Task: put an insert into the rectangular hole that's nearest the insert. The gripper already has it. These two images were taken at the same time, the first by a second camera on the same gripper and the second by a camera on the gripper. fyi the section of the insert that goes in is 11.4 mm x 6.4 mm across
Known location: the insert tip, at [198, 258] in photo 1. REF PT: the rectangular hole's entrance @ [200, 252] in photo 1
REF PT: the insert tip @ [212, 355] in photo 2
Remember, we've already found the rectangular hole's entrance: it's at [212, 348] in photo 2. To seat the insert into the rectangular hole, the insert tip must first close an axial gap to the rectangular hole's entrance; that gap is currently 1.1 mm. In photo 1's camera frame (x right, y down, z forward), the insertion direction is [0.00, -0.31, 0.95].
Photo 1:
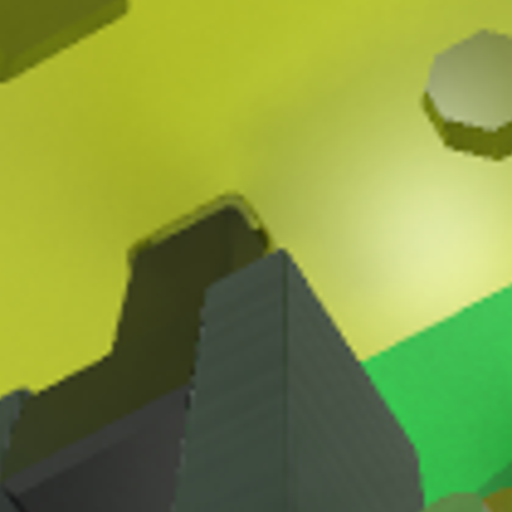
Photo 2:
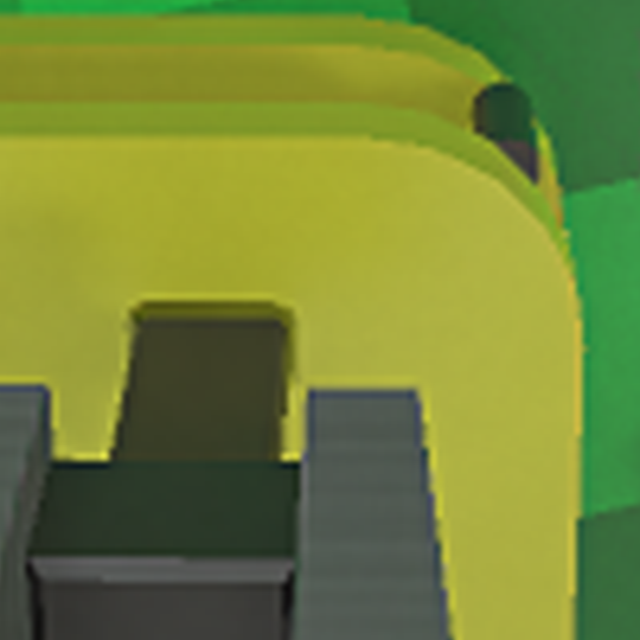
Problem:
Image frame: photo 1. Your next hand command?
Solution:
It's lined up and straight, so guide it straight in.
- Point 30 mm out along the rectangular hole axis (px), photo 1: [173, 420]
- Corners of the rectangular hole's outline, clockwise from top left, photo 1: [126, 253], [236, 193], [274, 251], [165, 310]
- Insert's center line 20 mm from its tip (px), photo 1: [181, 364]
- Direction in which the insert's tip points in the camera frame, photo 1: [0.00, -0.31, 0.95]
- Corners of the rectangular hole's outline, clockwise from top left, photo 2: [133, 308], [289, 309], [291, 388], [136, 387]
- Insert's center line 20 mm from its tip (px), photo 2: [193, 486]
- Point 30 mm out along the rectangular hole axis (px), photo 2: [182, 553]
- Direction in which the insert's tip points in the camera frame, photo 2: [0.00, -0.31, 0.95]
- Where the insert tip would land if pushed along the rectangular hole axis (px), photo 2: [213, 348]
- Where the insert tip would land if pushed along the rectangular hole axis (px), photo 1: [199, 252]
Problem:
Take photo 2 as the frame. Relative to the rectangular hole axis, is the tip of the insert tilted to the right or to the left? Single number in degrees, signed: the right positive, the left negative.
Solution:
0
